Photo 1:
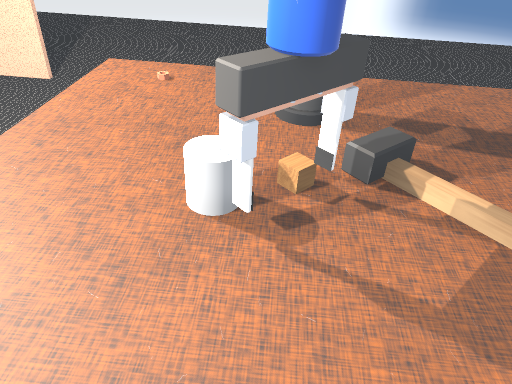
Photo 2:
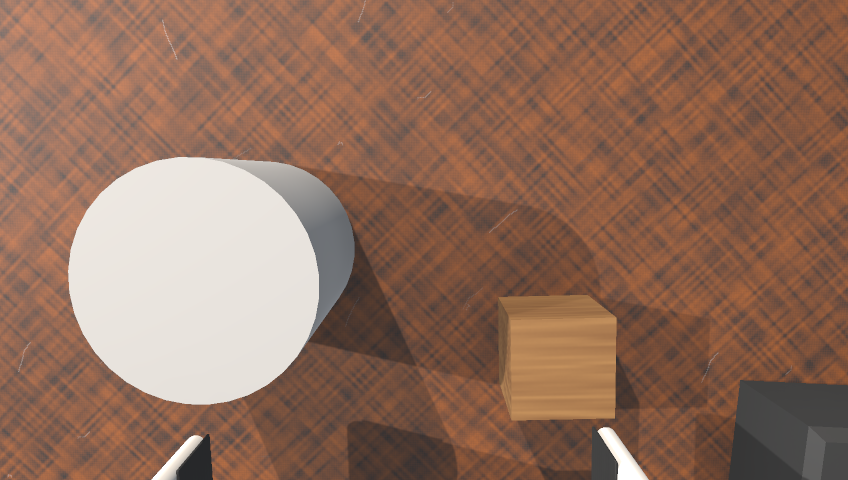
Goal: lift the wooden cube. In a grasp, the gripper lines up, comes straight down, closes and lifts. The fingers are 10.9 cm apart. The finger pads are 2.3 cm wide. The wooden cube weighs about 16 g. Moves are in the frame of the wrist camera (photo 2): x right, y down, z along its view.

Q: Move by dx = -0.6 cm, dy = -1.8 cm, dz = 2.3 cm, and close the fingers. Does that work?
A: No
